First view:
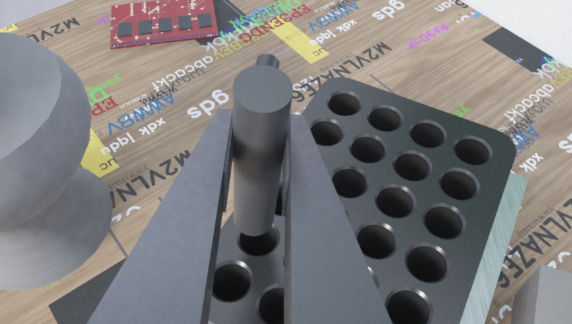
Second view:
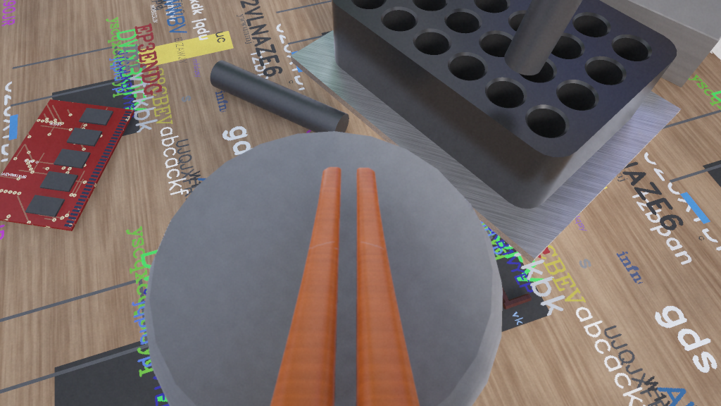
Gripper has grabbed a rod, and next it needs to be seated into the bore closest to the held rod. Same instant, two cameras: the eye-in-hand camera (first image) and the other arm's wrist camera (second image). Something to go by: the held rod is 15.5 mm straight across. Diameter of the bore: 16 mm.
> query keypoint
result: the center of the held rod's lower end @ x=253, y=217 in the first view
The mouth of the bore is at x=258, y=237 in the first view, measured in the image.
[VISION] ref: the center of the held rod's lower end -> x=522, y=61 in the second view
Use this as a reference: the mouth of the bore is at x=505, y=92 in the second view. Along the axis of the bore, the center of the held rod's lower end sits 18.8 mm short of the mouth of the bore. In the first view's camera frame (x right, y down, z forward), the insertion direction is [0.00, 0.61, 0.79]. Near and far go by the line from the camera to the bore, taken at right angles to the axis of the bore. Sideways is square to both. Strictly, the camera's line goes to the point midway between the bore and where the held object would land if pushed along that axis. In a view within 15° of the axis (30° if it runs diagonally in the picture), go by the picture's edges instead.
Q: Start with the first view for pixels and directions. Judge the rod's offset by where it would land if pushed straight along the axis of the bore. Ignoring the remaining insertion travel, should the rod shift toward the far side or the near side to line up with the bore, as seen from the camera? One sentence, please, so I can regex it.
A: It should shift toward the far side.
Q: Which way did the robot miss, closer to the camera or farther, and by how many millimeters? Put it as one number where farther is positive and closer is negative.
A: -1.9 mm
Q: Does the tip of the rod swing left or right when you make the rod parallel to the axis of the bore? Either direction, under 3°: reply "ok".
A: Right
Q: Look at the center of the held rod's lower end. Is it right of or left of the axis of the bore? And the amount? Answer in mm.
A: 1.1 mm left
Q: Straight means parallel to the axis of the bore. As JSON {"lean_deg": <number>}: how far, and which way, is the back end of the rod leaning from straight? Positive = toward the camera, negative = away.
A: {"lean_deg": 7.6}
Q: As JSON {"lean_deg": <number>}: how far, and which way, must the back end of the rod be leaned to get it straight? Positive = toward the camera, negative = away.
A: {"lean_deg": -7.6}
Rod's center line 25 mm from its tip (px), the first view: x=255, y=186
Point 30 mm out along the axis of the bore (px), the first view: x=254, y=196
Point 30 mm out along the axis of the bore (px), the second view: x=526, y=36
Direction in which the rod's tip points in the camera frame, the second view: [-0.15, 0.54, 0.83]
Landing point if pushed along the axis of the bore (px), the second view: x=510, y=94
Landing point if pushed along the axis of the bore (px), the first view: x=256, y=241
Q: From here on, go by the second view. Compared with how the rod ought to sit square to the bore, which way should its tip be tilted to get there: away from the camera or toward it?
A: Away from the camera
